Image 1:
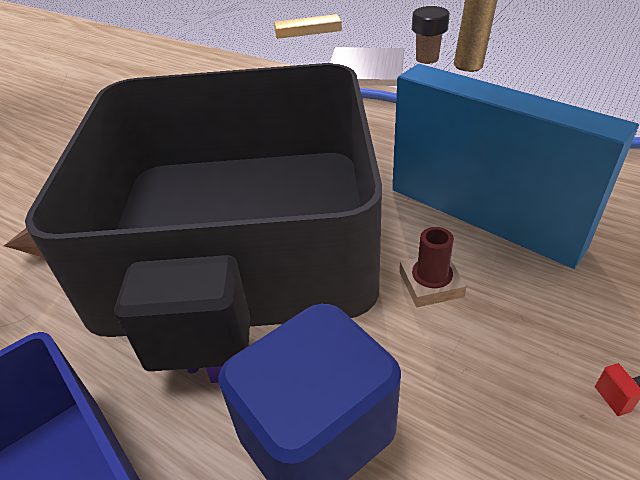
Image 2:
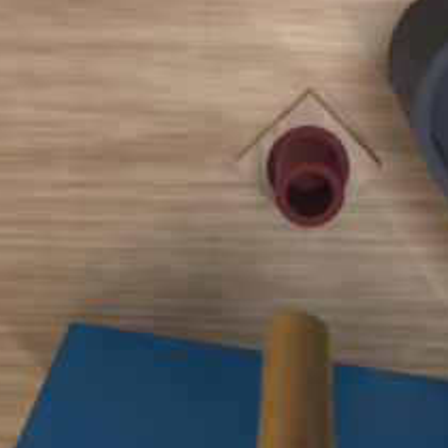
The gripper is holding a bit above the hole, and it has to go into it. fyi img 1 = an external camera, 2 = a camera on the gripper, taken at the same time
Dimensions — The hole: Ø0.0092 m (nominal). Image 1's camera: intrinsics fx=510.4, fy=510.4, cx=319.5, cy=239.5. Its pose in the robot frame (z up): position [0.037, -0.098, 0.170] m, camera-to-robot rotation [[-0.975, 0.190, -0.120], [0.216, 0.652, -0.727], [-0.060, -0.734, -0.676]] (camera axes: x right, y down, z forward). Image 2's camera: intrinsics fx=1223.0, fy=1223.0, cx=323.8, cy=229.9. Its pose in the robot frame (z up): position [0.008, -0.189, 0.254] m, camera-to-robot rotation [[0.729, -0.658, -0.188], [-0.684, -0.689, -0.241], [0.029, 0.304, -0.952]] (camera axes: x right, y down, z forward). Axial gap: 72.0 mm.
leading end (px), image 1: (467, 68)
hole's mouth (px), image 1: (437, 236)
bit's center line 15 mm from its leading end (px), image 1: (478, 16)
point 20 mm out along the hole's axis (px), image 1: (442, 198)
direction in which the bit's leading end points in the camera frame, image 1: [-0.03, 0.81, 0.59]
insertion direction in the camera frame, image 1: [0.06, 0.73, 0.68]
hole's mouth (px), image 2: (309, 194)
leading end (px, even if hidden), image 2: (297, 336)
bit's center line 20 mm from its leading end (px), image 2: (296, 421)
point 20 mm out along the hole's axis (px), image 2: (311, 226)
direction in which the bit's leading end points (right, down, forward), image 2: [-0.01, -0.44, 0.90]
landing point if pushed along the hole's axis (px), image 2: (294, 191)
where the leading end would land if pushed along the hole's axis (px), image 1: (443, 240)
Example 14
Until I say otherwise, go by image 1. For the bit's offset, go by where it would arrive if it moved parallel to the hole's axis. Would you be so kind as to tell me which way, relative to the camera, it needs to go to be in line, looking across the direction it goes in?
Away from the camera
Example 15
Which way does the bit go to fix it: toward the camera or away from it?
Away from the camera, 1.5 mm.
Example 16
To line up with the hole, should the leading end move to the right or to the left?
left
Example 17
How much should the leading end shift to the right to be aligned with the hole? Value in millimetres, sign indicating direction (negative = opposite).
-2.6
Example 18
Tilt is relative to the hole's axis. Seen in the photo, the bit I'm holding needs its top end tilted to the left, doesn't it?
Yes
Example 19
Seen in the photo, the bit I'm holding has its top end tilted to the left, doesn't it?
No
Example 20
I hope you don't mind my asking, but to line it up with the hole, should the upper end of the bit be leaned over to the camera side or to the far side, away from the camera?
Camera side
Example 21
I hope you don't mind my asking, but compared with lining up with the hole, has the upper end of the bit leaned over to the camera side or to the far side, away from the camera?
Far side
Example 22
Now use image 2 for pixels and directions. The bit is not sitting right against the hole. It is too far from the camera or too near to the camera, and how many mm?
Too near to the camera, by 0.8 mm.
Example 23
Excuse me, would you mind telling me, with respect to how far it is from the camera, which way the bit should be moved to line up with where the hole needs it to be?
Farther from the camera
